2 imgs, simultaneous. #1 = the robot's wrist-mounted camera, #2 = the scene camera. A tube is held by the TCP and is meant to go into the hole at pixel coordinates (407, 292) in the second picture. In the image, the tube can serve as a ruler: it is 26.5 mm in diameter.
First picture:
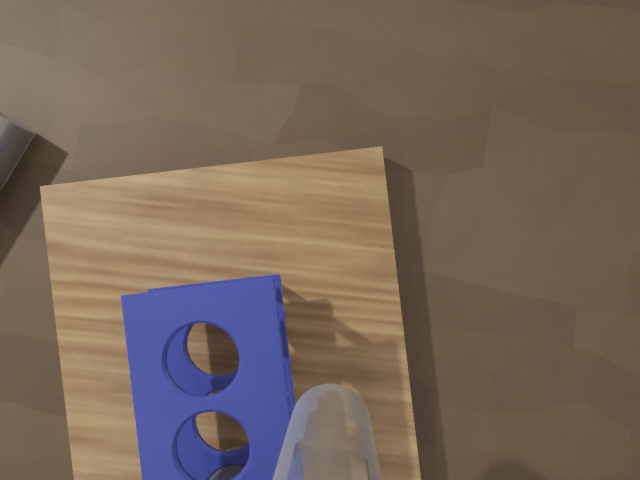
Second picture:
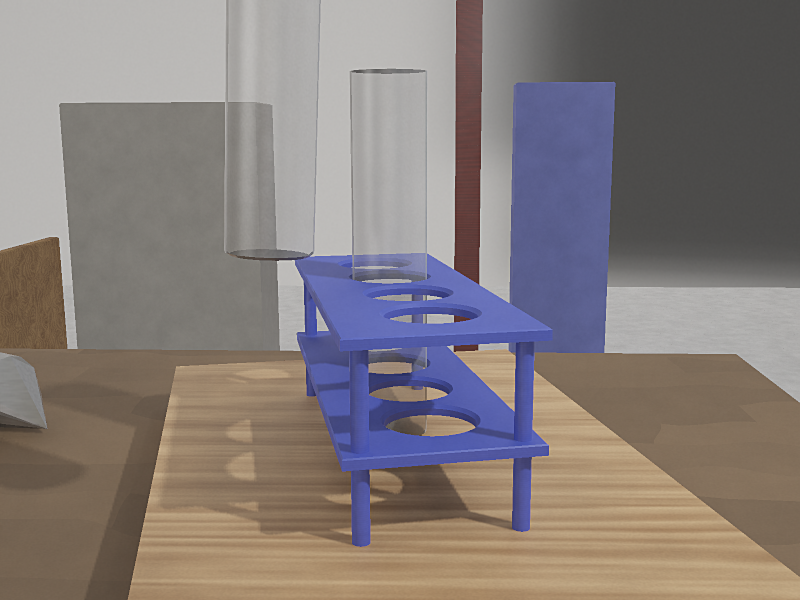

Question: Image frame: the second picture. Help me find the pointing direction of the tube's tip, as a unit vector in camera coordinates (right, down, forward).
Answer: [-0.04, 0.98, 0.19]
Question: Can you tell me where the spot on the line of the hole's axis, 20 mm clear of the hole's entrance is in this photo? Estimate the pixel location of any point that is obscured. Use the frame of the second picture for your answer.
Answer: (407, 230)
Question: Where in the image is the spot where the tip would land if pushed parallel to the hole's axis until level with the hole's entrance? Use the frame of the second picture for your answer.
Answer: (271, 303)
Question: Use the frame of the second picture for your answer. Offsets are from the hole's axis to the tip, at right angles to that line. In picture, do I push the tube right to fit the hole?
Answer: Yes
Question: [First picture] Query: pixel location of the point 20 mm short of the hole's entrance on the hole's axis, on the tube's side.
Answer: (200, 472)
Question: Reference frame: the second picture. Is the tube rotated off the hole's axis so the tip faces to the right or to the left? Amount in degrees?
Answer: 2.8 deg left
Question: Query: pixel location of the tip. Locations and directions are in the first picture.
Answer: (330, 422)
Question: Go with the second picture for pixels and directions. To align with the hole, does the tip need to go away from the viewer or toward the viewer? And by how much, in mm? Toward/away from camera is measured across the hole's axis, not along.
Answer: 15 mm away
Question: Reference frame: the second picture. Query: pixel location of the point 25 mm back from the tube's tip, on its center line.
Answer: (270, 169)
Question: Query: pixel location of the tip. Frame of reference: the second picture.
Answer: (269, 254)
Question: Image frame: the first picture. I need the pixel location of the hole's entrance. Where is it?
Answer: (212, 449)
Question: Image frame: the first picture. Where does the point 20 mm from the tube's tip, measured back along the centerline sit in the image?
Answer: (329, 443)
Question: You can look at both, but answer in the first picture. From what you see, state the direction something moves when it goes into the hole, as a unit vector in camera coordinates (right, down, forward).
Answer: [0.00, 0.00, 1.00]
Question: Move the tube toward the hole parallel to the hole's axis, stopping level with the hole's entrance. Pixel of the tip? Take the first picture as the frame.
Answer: (329, 409)
